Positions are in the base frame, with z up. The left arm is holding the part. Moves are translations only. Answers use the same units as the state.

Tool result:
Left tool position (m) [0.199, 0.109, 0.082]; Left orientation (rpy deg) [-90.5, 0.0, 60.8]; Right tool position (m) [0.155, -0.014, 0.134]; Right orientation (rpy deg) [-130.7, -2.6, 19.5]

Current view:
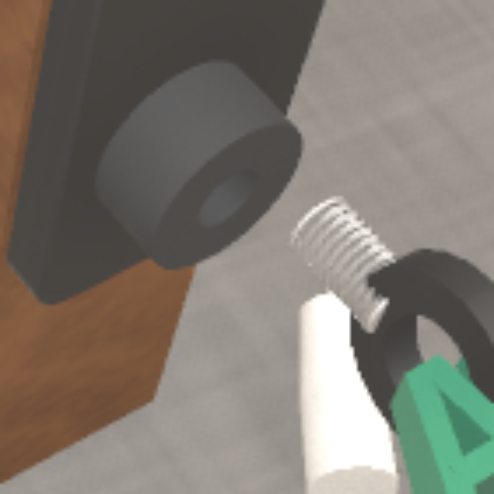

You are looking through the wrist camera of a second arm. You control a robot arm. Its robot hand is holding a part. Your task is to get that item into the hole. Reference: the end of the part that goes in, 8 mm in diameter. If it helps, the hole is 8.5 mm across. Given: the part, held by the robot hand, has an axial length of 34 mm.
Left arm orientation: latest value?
[-90.5, 0.0, 60.8]
